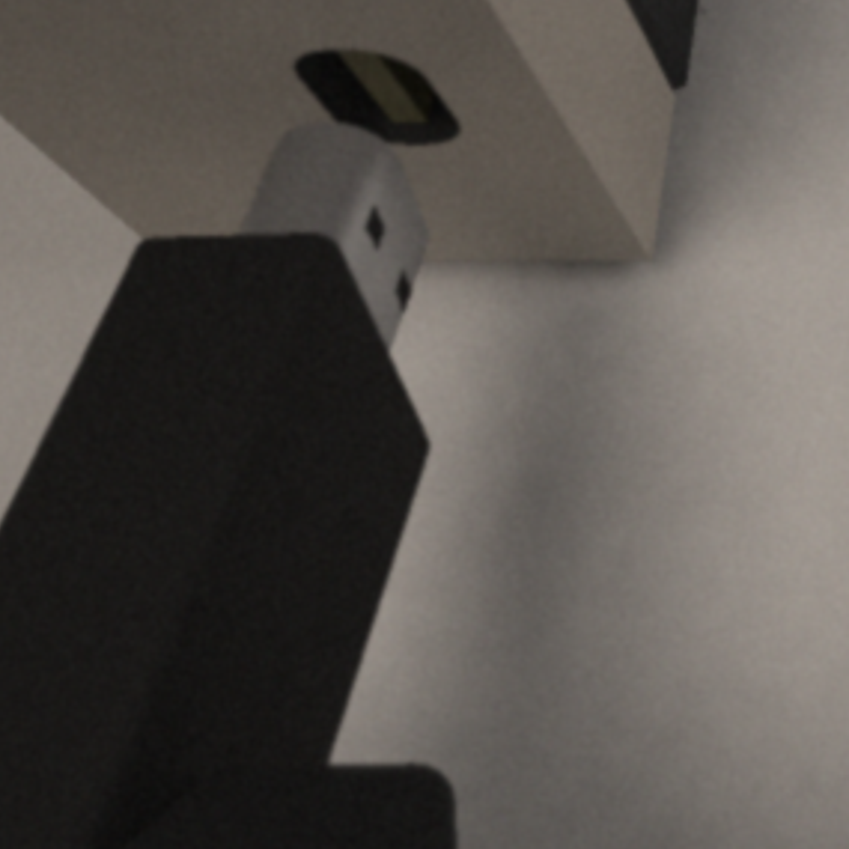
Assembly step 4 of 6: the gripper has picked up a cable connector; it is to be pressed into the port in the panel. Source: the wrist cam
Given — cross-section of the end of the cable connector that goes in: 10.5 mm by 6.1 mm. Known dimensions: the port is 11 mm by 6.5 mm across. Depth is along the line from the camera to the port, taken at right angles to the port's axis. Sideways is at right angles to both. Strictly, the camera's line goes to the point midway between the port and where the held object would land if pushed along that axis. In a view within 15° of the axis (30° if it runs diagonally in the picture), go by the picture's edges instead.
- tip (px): (355, 192)
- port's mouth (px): (379, 99)
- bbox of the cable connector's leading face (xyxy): [278, 119, 429, 261]
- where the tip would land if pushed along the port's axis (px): (373, 108)
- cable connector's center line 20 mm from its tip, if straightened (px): (273, 576)
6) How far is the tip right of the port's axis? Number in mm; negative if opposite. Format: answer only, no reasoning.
-0.2
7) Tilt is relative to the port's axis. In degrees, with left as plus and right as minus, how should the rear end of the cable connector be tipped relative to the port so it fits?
-7°
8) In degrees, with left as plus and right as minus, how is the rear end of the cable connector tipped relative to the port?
+7°
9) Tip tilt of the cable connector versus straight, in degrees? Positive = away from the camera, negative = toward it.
+18°
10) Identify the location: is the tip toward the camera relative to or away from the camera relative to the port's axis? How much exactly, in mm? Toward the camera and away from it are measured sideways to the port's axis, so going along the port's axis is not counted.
away, 1.2 mm
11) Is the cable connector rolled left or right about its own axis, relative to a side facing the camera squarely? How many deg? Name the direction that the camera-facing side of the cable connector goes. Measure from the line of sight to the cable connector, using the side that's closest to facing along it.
left, 30°
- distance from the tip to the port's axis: 1.2 mm
